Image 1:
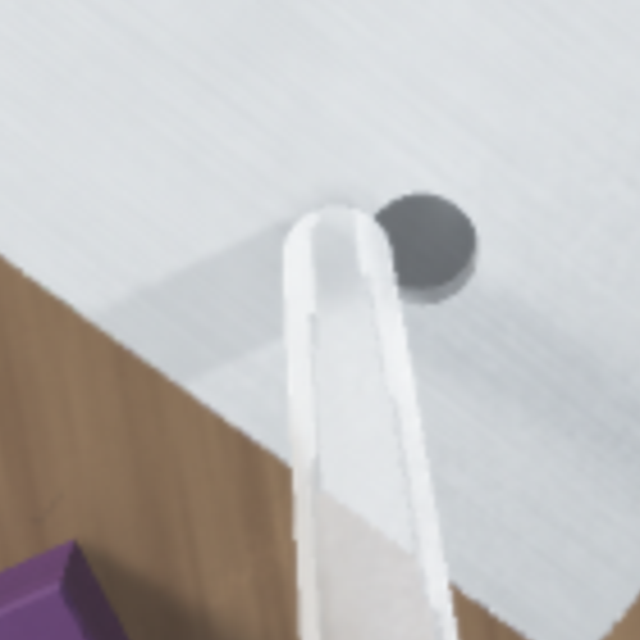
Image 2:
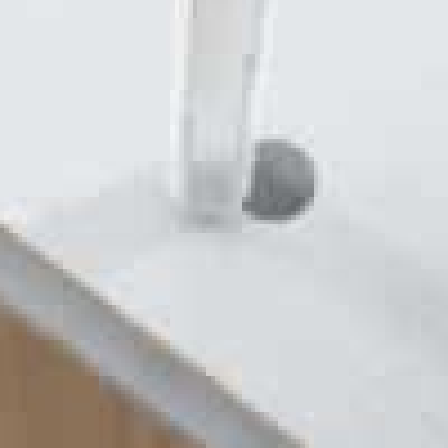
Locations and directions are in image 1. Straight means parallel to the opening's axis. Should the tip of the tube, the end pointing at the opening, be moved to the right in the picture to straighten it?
Yes

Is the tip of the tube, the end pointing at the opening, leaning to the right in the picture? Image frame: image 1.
No

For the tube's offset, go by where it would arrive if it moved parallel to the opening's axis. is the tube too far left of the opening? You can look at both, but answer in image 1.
yes

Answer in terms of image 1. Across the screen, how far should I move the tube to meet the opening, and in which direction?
7 mm to the right

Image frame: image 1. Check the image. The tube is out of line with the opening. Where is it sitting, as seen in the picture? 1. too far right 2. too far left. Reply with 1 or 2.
2

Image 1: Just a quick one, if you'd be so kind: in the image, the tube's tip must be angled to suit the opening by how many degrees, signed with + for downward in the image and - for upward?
+3.1°

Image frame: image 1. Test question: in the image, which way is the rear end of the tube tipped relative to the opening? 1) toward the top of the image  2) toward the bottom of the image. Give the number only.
2

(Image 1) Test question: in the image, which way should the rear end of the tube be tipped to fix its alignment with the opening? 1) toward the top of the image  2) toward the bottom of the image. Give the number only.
1
